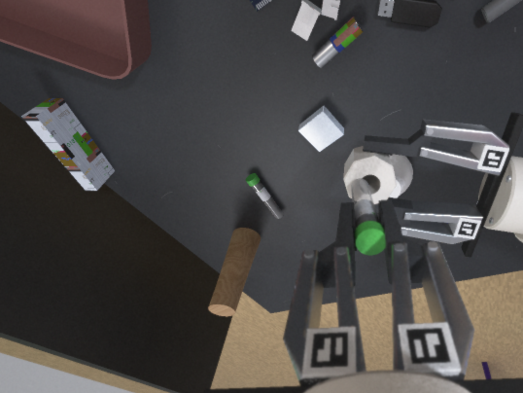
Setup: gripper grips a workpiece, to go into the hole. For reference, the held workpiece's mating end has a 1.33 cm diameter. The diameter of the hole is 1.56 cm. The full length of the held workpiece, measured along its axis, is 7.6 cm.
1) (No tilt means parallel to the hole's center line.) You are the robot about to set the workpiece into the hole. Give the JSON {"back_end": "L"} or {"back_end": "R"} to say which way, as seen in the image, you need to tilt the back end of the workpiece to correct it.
{"back_end": "L"}
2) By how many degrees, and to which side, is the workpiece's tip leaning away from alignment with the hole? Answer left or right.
3 degrees, left
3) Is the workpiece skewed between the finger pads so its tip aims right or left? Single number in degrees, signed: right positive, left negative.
-3
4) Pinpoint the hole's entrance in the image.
(370, 184)
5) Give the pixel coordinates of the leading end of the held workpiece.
(359, 186)
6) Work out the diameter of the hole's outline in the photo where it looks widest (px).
21 px
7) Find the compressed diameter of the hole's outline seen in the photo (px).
20 px
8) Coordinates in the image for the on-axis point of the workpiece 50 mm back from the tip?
(366, 218)
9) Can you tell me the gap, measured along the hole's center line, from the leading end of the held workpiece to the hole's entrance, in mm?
2.2 mm
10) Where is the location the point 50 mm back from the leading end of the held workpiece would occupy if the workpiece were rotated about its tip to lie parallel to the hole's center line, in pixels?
(361, 219)
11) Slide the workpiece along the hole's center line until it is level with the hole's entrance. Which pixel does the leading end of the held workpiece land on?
(359, 185)
